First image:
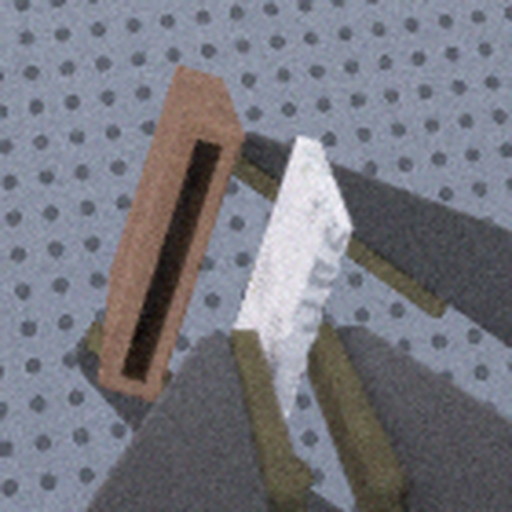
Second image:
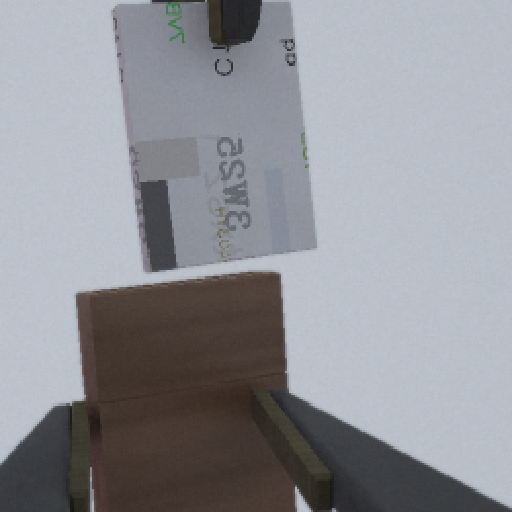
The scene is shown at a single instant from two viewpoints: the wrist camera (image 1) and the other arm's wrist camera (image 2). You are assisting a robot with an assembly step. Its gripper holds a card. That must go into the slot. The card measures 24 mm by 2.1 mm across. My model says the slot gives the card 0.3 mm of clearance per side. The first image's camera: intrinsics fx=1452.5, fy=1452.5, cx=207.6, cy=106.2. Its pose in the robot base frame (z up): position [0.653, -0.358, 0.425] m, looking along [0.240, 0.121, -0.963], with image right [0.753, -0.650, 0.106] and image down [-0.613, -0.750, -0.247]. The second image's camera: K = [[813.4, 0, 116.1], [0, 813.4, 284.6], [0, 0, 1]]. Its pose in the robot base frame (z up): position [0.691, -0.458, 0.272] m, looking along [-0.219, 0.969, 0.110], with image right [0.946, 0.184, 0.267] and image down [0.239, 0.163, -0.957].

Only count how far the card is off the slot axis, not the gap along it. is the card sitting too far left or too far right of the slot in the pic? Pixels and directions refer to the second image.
too far right

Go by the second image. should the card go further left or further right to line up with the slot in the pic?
further left

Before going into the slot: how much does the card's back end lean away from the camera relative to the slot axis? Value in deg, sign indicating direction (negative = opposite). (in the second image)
1.0

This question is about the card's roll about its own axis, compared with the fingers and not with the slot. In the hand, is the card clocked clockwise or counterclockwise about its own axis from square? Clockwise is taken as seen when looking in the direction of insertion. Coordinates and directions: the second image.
Clockwise

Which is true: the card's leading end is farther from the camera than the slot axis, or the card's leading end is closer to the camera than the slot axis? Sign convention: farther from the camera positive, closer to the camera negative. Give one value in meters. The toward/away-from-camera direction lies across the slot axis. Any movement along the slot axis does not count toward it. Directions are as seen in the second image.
-0.006
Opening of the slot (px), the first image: (170,262)
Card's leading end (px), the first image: (269,257)
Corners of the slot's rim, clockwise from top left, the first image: (196,138), (223,146), (145,383), (119,376)
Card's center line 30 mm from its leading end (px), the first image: (285,368)
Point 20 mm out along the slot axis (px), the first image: (174,325)
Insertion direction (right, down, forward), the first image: [-0.04, -0.15, 0.99]
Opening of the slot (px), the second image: (179,281)
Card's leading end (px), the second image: (233,260)
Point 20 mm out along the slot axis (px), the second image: (167,132)
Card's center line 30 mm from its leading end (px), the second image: (205,20)
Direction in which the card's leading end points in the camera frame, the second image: [0.13, 0.99, 0.06]
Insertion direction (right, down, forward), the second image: [0.09, 0.99, 0.08]
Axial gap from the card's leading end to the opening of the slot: 0.003 m
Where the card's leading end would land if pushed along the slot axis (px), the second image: (235,281)
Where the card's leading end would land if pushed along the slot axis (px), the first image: (266,250)
